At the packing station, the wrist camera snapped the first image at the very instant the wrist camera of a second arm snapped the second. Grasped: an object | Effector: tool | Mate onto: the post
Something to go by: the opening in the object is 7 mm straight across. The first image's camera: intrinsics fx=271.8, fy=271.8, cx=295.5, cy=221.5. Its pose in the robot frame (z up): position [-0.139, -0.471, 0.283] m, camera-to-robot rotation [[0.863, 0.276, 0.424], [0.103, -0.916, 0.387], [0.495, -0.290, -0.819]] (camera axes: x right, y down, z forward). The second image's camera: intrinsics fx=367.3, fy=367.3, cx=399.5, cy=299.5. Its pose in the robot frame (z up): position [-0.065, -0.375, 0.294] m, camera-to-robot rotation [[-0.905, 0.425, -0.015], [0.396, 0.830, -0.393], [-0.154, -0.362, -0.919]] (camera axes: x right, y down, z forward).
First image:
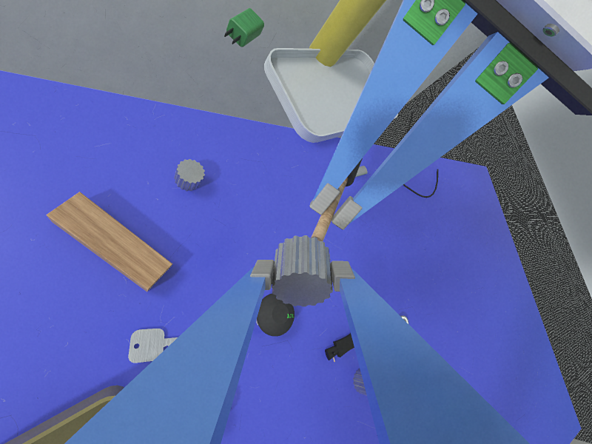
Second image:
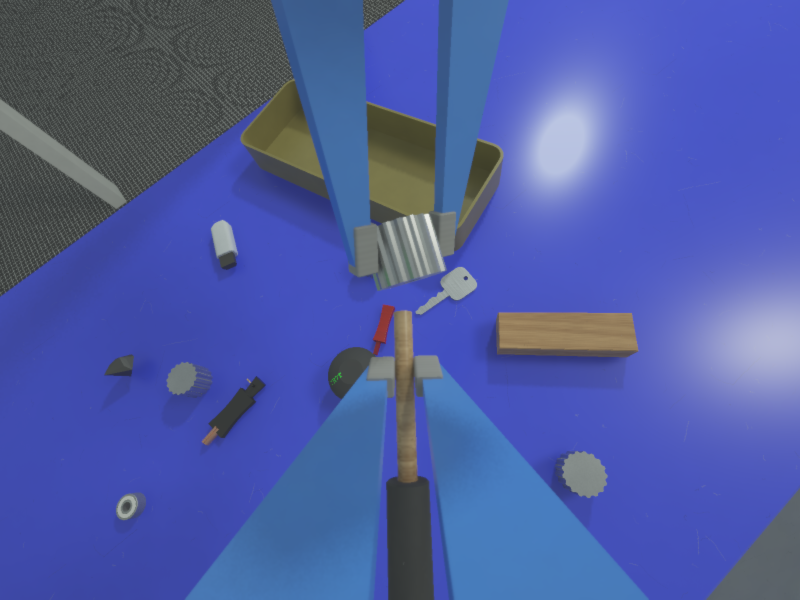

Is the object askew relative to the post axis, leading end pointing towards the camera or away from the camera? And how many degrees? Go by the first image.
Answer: 9 degrees away

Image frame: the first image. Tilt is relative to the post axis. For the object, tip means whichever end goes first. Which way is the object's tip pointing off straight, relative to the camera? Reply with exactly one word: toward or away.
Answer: away

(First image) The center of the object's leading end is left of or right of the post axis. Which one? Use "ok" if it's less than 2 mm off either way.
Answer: Left

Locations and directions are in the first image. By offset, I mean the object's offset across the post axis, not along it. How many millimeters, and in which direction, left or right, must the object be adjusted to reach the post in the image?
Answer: 4 mm, right

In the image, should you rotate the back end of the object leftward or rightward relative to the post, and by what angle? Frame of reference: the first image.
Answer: Leftward, 18°

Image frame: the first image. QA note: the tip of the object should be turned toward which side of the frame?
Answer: Right

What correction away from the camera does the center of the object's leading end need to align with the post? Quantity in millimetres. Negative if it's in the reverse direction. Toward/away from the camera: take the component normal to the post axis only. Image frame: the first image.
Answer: 1
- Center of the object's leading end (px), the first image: (302, 254)
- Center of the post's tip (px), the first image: (316, 240)
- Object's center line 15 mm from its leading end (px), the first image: (302, 279)
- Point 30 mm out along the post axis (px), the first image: (295, 288)
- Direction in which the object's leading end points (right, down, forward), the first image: [0.03, -0.68, 0.73]
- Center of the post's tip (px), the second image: (402, 312)
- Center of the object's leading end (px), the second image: (411, 280)
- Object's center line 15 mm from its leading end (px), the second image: (400, 242)
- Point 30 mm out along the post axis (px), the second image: (400, 235)
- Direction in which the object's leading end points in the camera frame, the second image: [0.29, 0.96, 0.00]
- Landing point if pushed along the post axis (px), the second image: (413, 312)
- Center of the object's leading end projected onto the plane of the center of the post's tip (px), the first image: (310, 236)

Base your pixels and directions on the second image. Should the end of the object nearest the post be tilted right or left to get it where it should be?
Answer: left

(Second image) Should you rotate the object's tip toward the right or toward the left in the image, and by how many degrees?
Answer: Toward the left, 15°

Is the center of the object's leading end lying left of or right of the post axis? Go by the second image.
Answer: Right
